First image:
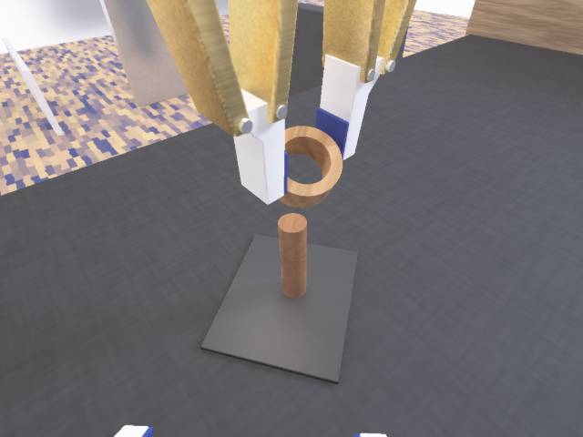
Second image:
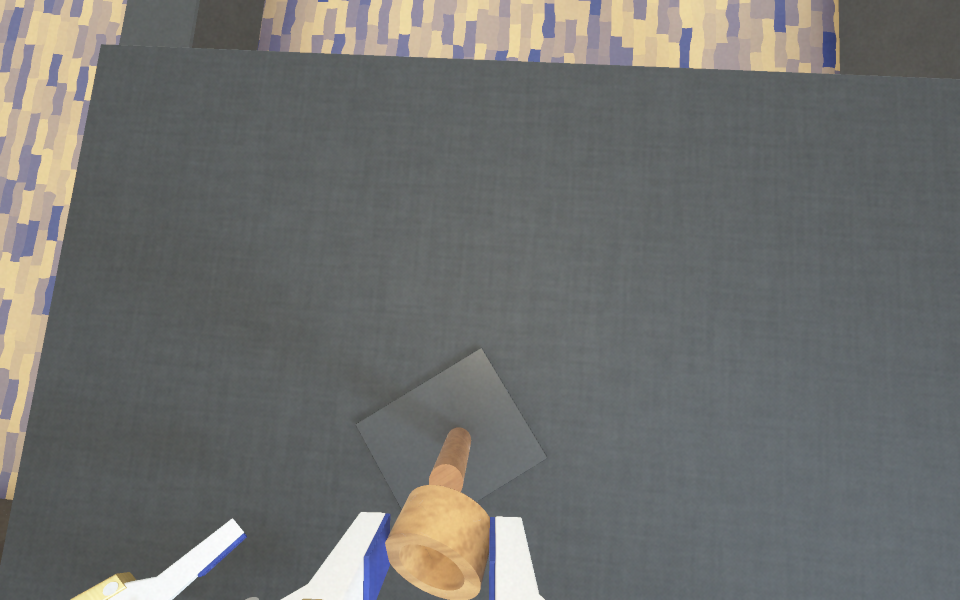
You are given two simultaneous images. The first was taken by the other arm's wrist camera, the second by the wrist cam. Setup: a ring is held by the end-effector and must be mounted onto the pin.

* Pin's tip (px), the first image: (292, 222)
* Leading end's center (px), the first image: (299, 175)
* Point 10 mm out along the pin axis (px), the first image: (292, 209)
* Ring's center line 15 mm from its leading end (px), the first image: (304, 162)
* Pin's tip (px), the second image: (445, 482)
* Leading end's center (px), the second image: (449, 517)
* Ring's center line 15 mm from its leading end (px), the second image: (434, 559)
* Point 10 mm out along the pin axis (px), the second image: (442, 492)
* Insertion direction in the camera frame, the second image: [0.04, 0.09, 0.99]
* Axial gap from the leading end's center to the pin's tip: 29.6 mm
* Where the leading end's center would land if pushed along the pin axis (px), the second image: (457, 482)
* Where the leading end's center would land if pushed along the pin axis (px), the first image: (299, 218)
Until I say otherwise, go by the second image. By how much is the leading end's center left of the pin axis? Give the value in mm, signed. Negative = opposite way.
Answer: -5.5
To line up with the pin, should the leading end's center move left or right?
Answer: Left
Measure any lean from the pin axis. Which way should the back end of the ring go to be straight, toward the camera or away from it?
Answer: Toward the camera, by 32.9°.
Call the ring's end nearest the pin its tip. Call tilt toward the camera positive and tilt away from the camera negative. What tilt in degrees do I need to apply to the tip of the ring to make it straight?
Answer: -32.9°
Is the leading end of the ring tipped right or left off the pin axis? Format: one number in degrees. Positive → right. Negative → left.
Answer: 6.7
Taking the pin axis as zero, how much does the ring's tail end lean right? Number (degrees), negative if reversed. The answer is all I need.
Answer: -6.7
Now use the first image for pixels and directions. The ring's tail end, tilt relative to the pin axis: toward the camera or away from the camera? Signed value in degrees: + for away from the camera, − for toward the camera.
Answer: -32.4
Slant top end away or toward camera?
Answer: away
